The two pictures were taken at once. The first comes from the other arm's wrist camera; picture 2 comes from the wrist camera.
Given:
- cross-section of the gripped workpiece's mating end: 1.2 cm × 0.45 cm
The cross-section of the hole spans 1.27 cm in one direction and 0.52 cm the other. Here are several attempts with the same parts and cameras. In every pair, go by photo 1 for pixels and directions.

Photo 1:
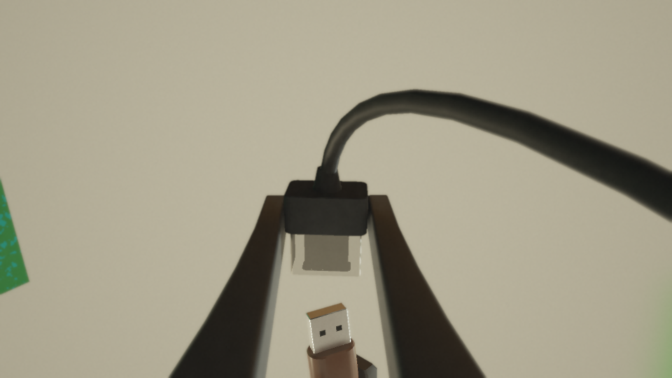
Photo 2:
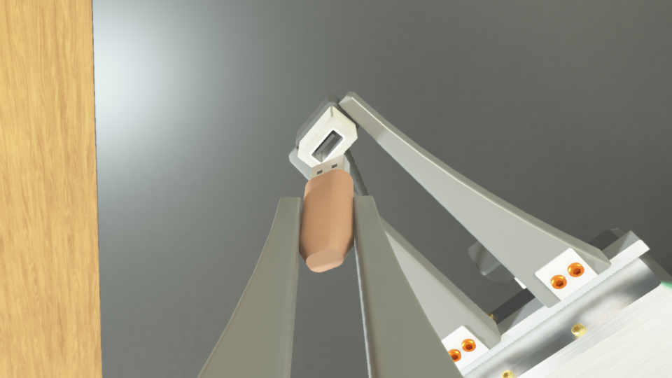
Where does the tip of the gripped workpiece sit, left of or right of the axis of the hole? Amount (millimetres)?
0 mm
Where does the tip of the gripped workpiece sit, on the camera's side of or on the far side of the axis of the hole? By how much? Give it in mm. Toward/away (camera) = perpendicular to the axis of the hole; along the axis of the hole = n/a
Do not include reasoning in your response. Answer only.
2 mm to the camera's side
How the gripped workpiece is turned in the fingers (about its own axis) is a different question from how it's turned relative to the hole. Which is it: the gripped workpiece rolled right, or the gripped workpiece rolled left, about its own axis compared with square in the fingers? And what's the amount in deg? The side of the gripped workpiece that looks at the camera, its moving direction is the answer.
26.4° left
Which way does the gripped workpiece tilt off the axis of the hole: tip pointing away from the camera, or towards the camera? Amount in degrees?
3.1° away
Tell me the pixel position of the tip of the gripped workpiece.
(326, 310)

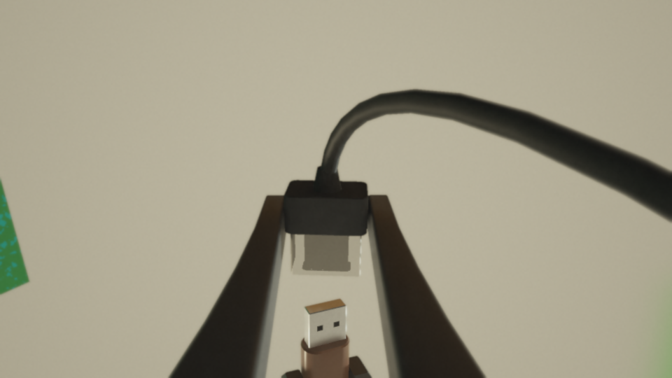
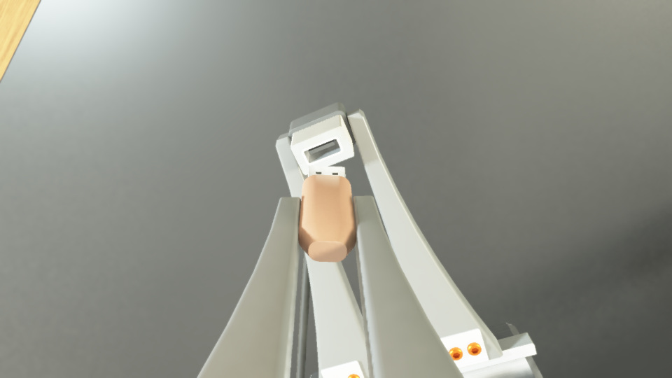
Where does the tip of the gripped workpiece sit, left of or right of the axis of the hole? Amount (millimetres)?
0 mm
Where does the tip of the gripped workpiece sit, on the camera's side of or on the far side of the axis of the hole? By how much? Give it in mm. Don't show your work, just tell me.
3 mm to the camera's side
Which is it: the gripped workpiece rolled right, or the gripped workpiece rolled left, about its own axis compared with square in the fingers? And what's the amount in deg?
3.8° right
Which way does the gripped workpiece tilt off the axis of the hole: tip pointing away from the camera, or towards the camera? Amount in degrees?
0.0°
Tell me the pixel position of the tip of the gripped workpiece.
(325, 305)

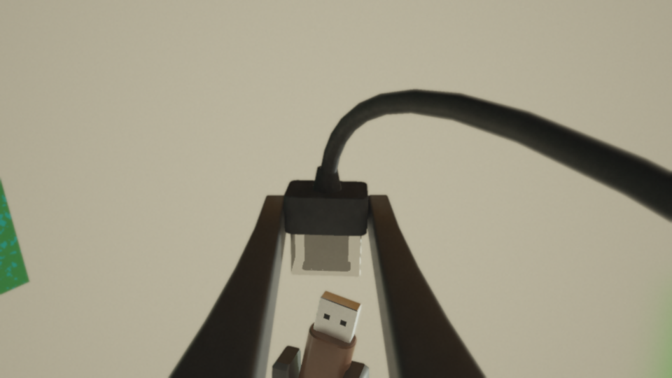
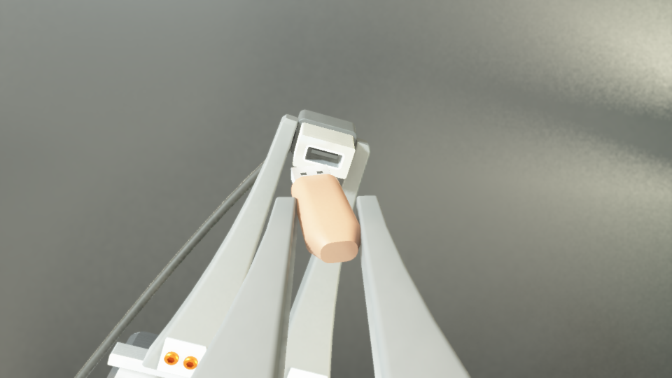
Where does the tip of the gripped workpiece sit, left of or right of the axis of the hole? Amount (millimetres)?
4 mm right
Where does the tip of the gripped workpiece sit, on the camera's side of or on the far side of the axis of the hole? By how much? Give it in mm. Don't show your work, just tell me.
2 mm to the camera's side
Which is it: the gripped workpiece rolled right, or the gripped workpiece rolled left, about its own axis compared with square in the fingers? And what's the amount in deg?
0.1° right
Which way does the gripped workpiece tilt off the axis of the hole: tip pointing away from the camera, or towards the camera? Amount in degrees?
2.5° towards
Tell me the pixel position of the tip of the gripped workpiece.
(341, 300)

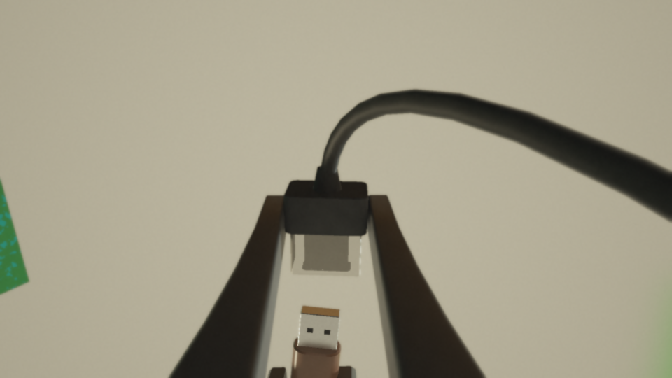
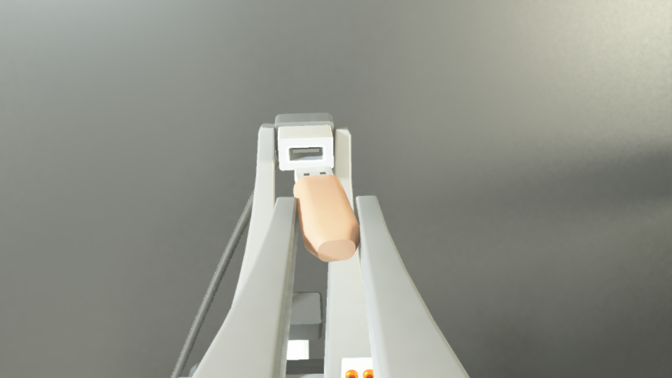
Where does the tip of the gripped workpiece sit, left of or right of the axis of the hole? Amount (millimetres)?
2 mm left
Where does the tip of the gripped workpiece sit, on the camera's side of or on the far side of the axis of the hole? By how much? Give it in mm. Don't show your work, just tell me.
0 mm
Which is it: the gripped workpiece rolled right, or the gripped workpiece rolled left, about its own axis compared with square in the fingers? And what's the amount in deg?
0.0°
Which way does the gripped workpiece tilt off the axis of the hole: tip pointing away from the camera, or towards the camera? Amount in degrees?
0.3° towards
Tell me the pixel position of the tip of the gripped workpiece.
(320, 310)

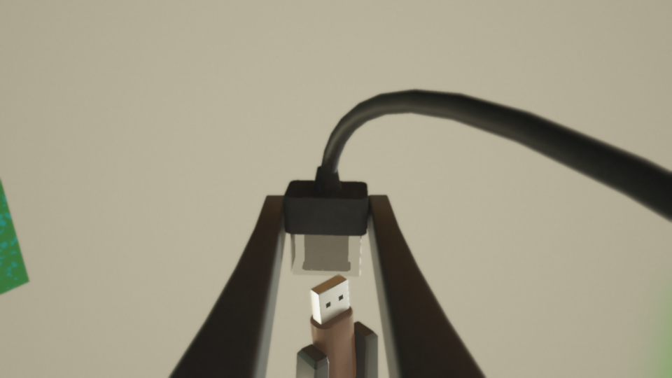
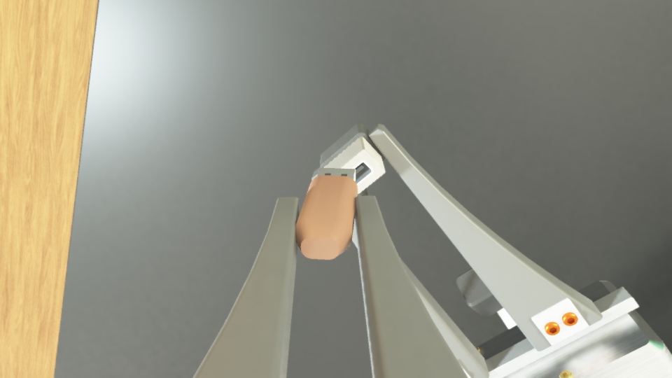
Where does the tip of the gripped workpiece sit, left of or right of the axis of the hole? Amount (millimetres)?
1 mm right
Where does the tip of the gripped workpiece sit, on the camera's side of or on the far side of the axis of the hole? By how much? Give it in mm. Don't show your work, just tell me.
9 mm to the far side
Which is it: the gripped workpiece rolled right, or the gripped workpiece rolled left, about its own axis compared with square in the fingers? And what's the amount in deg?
0.1° right
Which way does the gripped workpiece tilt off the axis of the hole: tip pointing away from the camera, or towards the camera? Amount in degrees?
5.8° towards
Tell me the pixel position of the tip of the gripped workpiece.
(329, 283)
